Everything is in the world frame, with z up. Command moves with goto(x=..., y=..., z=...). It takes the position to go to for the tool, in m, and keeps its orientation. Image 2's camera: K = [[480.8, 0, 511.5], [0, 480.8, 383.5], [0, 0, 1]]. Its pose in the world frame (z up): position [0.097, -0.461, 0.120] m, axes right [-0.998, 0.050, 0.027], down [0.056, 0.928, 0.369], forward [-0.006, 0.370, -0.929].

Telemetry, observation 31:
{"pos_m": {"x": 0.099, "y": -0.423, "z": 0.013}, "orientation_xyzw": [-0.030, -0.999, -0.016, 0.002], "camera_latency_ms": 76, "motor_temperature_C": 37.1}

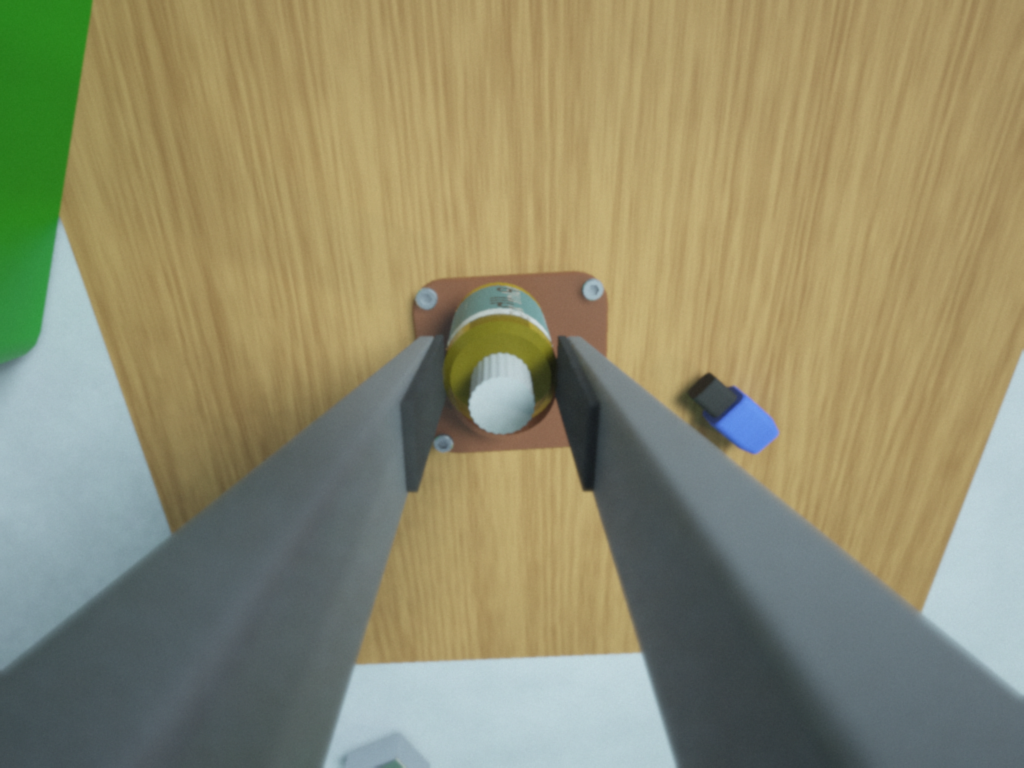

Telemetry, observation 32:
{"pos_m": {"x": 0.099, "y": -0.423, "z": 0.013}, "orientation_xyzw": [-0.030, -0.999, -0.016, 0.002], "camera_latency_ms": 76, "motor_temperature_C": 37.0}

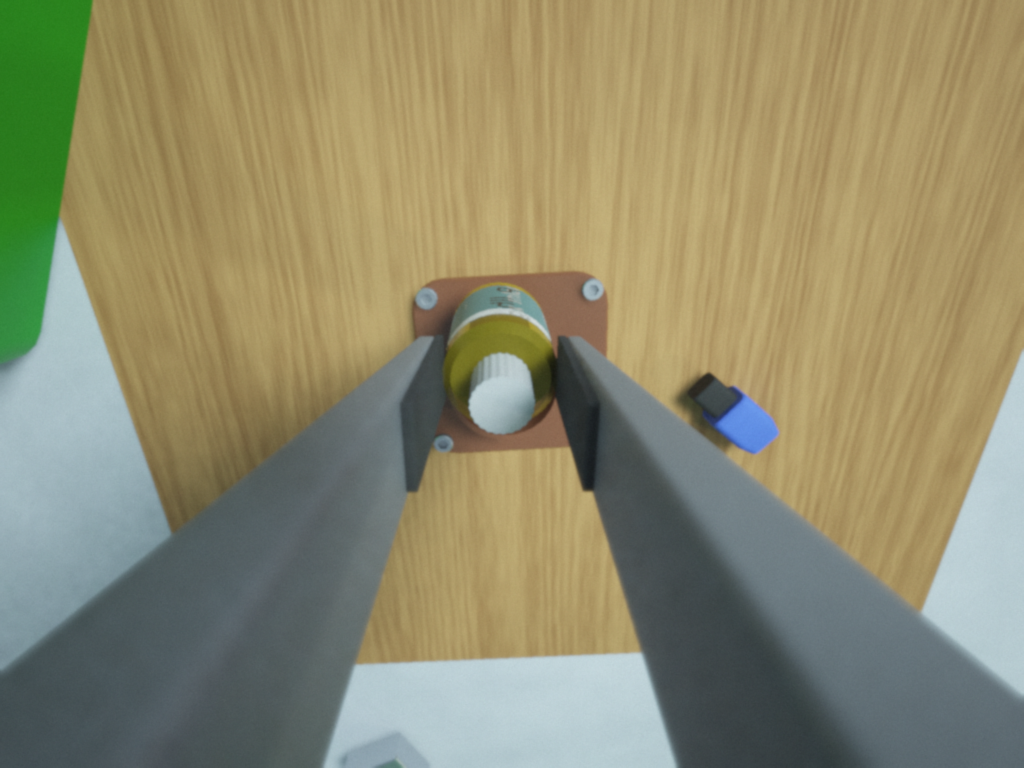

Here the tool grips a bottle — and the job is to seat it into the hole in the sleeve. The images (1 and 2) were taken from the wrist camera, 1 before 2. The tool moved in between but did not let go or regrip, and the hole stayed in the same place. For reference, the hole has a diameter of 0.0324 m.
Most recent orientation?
[-0.030, -0.999, -0.016, 0.002]

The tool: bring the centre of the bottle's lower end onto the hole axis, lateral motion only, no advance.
goto(x=0.098, y=-0.402, z=0.013)

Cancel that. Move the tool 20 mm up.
goto(x=0.099, y=-0.423, z=0.033)
